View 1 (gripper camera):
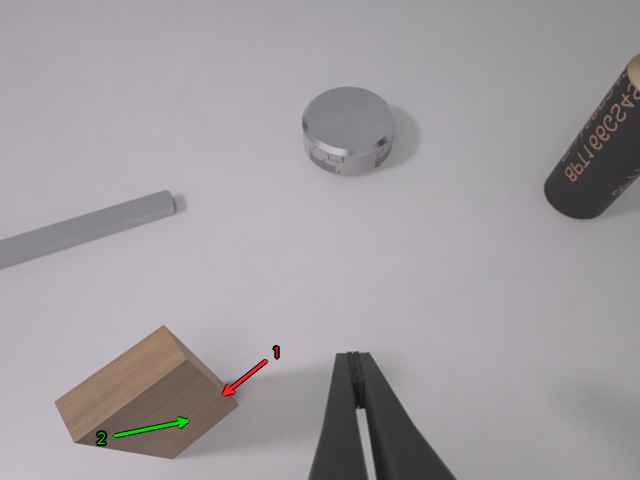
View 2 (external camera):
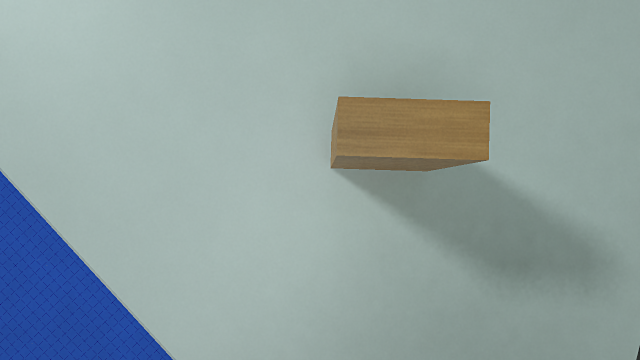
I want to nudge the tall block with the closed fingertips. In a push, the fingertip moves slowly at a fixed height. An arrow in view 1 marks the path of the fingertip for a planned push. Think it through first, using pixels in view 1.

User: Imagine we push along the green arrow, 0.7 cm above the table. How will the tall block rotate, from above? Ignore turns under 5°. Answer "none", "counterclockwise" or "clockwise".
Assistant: Center of mass: (169, 404)
Path: (115, 435) to (186, 421)
Looking along the push, its line passes 0.1 cm right of the center of mass.
The fingertip meets that side 37° from head-on, so it slides along it, and the force ends up right of the center of mass.
That turns it counterclockwise.
Answer: counterclockwise
